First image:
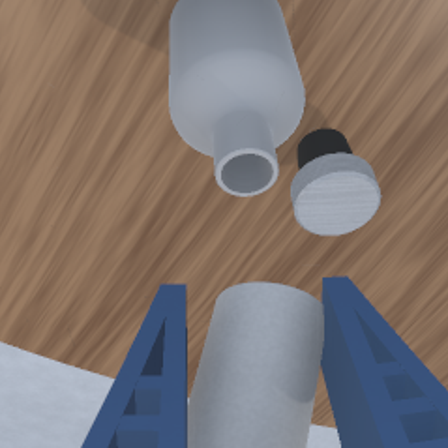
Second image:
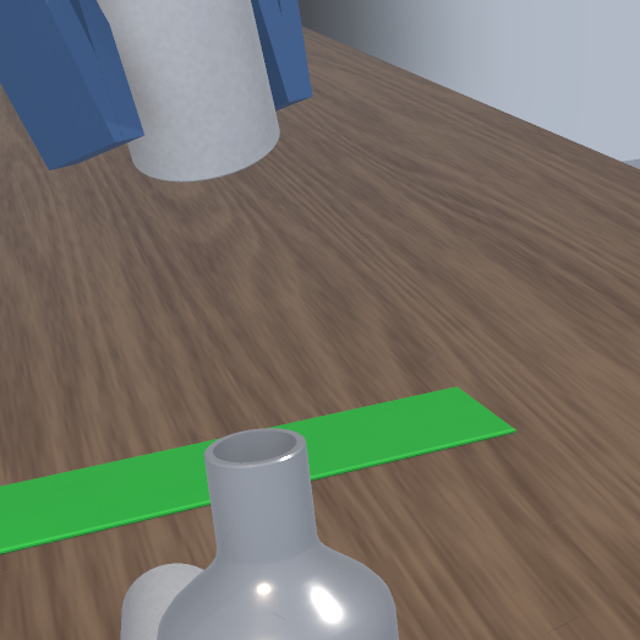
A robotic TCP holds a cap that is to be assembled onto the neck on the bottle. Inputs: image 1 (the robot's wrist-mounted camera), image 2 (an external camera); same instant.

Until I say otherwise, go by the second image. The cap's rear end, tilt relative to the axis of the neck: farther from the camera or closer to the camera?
closer
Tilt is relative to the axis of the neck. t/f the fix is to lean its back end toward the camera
false
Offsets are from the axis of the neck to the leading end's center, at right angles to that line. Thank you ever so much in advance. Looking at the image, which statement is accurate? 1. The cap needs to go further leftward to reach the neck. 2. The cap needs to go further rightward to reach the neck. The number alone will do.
2
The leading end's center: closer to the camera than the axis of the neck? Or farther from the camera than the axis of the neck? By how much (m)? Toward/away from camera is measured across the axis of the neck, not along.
0.0026 m farther
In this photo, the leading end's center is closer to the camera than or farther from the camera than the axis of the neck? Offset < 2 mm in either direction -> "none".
farther
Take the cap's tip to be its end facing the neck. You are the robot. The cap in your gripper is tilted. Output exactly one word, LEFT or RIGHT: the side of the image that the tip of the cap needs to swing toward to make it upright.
LEFT
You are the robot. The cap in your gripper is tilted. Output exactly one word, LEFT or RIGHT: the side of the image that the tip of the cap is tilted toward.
RIGHT
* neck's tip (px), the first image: (247,173)
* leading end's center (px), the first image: (271,310)
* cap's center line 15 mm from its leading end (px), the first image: (254,389)
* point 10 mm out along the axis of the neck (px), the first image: (251,205)
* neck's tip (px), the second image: (255,446)
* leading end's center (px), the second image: (207,145)
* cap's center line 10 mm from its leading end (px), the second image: (188,73)
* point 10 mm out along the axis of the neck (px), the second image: (245,374)
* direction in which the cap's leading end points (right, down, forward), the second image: [0.08, 0.81, 0.58]
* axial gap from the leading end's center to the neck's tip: 0.0397 m
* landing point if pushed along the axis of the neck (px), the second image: (245,440)
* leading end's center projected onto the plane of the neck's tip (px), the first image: (250,163)
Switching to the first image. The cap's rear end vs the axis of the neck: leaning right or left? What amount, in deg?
16.0 degrees left
